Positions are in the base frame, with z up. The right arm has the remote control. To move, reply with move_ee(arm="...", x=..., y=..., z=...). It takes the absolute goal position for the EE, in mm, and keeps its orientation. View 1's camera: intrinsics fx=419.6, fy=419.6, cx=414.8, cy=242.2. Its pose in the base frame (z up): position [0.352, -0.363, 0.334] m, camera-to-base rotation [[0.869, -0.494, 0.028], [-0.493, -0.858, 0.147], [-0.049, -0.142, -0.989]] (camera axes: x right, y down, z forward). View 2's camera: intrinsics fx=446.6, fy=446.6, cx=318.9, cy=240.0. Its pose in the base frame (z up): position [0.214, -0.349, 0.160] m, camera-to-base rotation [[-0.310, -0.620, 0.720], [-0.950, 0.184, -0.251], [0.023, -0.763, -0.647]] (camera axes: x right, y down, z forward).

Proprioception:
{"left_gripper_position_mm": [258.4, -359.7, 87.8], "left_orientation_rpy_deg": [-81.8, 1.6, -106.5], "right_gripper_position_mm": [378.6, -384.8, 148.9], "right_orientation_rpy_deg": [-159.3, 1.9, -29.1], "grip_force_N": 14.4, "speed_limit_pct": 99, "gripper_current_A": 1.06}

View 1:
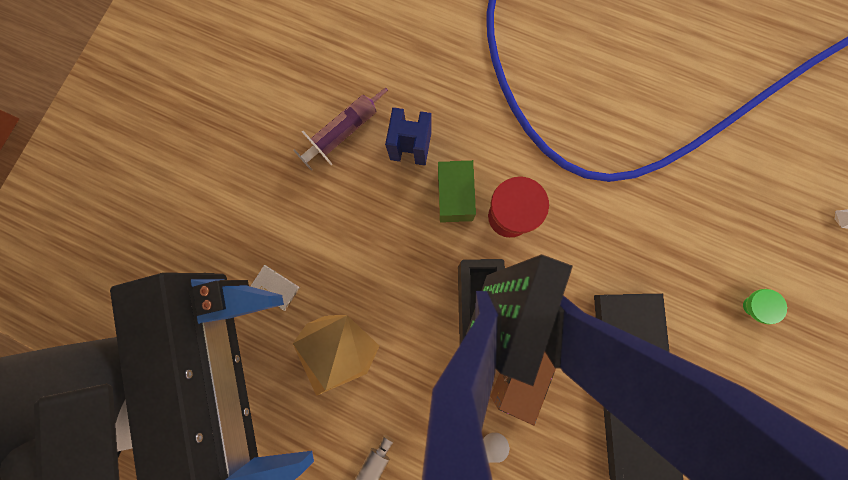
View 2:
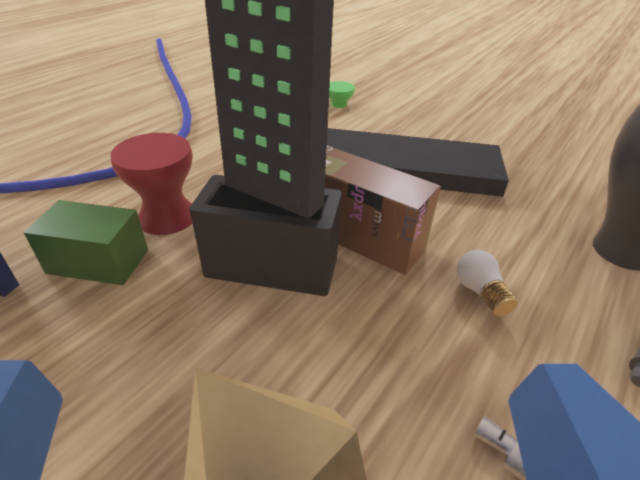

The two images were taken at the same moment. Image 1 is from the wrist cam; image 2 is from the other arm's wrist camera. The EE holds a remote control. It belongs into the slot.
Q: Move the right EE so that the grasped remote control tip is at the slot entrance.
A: move_ee(arm="right", x=380.5, y=-382.4, z=145.8)

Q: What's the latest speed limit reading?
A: 99%
